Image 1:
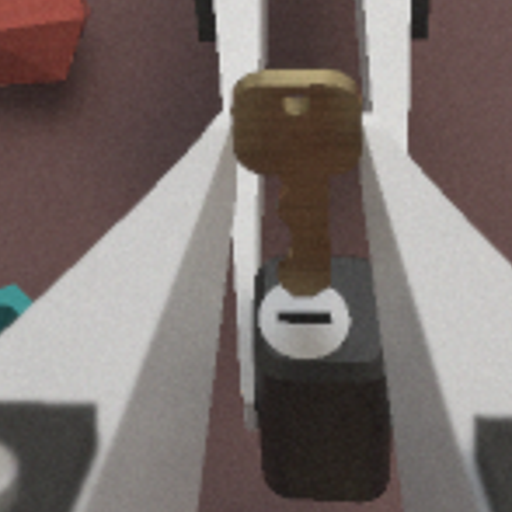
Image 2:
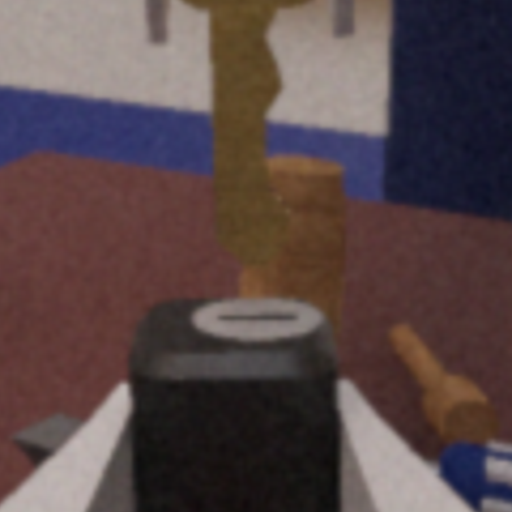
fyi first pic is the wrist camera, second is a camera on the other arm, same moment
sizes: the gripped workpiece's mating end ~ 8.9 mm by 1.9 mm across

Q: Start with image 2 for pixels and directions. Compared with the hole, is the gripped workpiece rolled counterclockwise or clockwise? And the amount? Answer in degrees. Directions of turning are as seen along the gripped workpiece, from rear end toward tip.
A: 0 deg
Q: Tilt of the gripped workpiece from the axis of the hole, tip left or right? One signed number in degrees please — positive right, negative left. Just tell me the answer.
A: 0
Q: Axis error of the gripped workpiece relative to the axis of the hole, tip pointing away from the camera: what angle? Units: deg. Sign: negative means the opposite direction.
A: 0
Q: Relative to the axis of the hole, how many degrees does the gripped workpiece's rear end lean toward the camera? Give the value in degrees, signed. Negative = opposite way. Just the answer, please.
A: 0
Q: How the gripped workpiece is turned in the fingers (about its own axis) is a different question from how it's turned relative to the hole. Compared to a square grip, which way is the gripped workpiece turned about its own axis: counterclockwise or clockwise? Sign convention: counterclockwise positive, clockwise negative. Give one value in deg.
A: 0
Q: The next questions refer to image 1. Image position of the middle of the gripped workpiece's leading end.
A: (303, 293)
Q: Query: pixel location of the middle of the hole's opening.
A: (303, 317)
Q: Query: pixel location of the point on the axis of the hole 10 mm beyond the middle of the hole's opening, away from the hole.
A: (302, 279)
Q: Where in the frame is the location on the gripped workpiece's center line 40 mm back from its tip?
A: (296, 116)
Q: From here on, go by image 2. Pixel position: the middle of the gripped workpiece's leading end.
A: (256, 263)
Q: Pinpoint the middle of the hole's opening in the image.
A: (257, 317)
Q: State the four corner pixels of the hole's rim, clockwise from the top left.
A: (217, 315), (297, 314), (297, 320), (217, 321)
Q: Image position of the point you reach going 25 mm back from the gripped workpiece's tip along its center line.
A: (249, 46)
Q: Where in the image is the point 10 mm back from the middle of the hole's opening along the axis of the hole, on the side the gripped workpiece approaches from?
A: (255, 233)
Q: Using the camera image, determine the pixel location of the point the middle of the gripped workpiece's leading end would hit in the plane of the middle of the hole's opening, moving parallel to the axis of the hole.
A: (257, 317)
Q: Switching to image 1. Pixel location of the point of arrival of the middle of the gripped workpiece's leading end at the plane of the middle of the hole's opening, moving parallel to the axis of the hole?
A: (303, 317)
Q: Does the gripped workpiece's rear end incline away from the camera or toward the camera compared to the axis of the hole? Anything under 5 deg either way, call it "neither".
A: neither
